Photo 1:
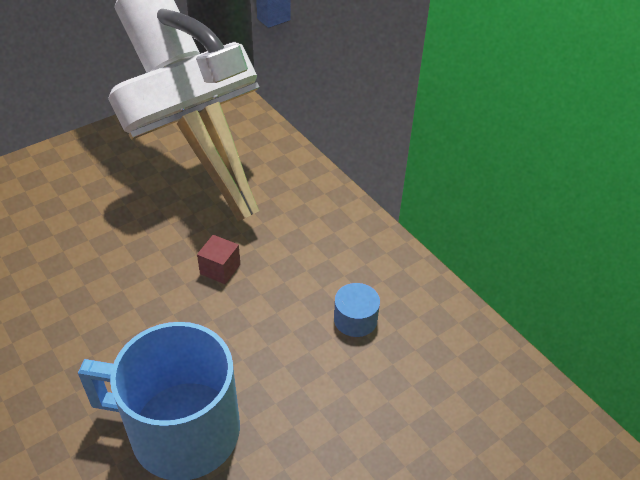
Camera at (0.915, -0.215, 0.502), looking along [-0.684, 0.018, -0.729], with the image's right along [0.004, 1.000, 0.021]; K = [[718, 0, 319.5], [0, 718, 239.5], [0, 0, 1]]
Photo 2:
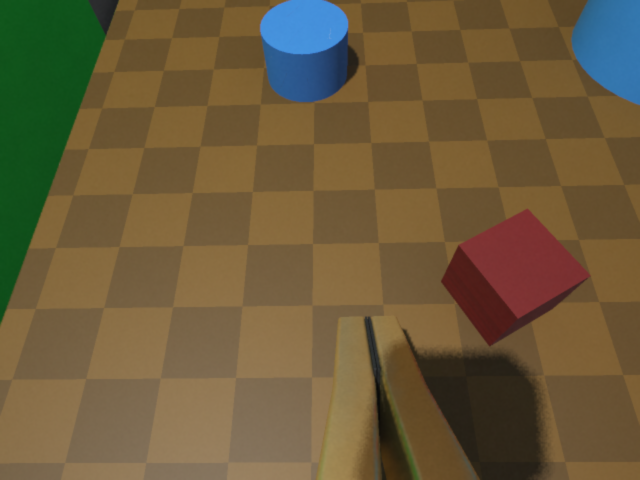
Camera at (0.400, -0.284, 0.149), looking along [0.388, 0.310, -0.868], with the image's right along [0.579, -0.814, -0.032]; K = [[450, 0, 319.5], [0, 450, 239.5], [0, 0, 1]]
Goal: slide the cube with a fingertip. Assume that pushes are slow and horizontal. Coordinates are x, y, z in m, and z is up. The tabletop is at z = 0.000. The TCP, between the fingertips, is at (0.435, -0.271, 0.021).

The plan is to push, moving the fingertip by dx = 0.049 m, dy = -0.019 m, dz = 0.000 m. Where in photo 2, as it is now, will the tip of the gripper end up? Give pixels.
(501, 259)

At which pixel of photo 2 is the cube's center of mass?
(508, 278)

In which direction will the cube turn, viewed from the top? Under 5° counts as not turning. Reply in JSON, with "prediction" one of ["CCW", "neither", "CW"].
{"prediction": "CW"}

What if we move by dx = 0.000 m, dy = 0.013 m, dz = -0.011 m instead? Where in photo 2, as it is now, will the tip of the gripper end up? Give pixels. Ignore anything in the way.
(329, 337)

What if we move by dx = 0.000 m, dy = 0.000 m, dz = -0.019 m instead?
(364, 367)

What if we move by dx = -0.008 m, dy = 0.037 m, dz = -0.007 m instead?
(253, 311)

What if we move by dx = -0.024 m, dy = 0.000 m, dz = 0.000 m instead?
(318, 425)
